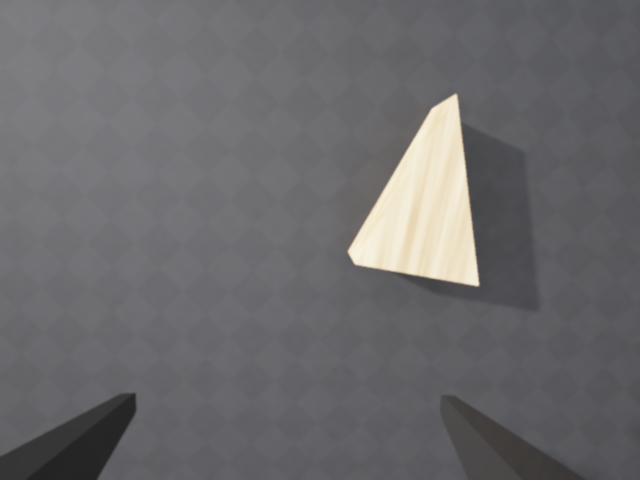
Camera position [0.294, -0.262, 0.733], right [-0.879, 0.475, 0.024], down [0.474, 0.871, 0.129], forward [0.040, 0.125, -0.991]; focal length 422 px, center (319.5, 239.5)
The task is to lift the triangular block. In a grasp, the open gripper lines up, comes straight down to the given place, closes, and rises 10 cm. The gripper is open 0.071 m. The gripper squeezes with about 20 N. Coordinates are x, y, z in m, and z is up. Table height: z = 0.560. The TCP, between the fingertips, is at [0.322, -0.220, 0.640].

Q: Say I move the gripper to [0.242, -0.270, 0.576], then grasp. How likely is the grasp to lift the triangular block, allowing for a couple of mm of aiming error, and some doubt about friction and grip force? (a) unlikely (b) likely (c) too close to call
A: b
